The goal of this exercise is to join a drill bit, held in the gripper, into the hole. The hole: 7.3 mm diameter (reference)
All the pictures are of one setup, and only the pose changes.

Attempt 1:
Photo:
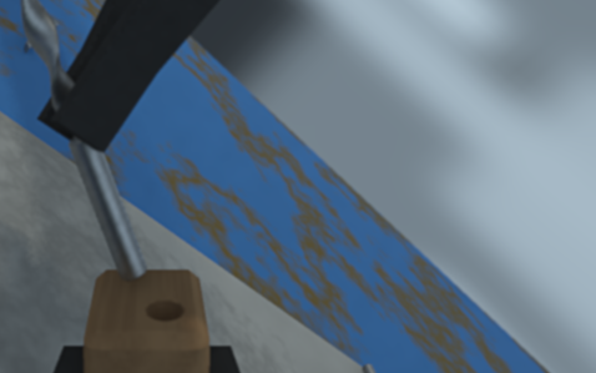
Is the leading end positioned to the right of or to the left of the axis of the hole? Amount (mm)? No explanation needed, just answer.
6.1 mm left

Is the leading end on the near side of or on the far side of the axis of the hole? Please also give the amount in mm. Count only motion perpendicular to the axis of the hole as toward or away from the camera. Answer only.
11.2 mm to the far side
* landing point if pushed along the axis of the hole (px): (134, 280)

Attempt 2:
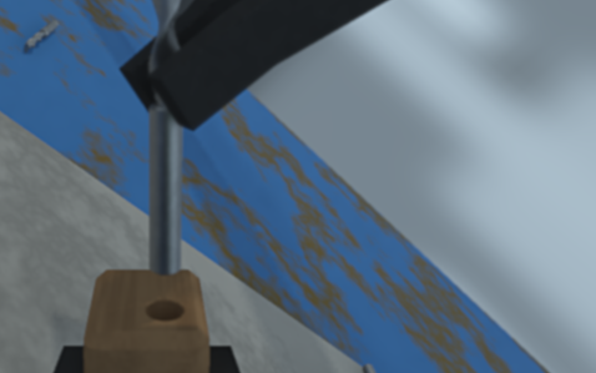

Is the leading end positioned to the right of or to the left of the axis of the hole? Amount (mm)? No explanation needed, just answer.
0.0 mm

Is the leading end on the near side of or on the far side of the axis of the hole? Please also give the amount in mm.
0.0 mm
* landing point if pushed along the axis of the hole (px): (164, 309)

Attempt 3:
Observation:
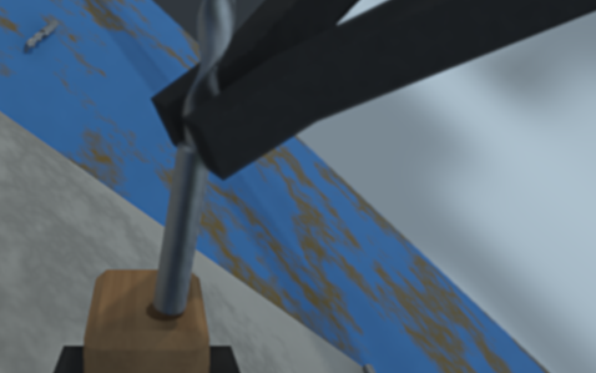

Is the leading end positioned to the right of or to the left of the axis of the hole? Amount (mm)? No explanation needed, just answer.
0.7 mm right

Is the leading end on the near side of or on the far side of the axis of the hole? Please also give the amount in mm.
3.9 mm to the near side
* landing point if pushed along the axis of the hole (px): (168, 321)

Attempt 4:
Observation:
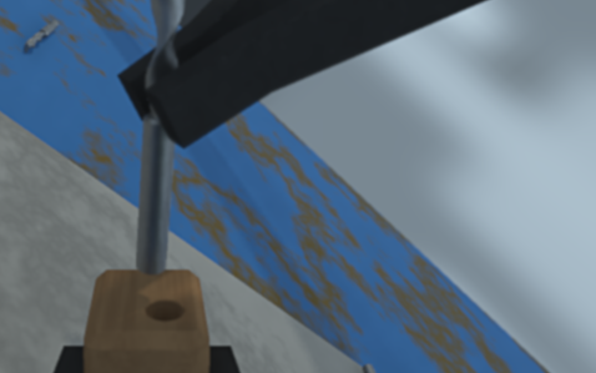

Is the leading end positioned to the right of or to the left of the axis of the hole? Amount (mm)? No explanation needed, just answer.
2.8 mm left

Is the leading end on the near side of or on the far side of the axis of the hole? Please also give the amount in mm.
4.4 mm to the far side
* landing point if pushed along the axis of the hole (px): (150, 297)

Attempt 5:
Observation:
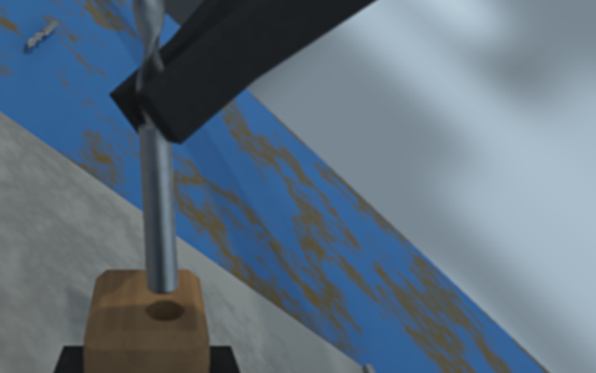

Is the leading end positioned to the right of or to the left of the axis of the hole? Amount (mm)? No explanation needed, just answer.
0.4 mm left

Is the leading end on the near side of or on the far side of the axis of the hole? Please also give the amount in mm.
0.0 mm
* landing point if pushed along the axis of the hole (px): (162, 309)

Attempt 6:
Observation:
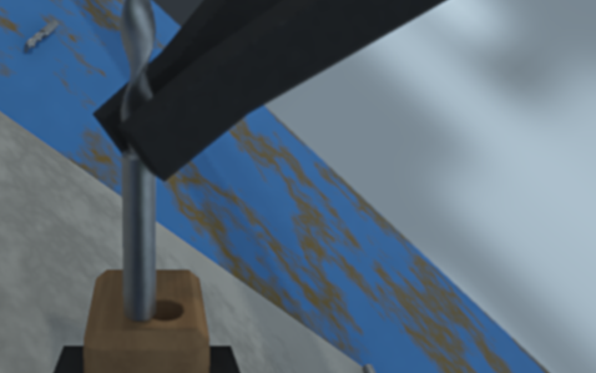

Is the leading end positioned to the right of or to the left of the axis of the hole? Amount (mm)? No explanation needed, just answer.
4.8 mm left

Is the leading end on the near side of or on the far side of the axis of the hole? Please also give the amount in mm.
2.4 mm to the near side
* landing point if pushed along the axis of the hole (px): (139, 316)
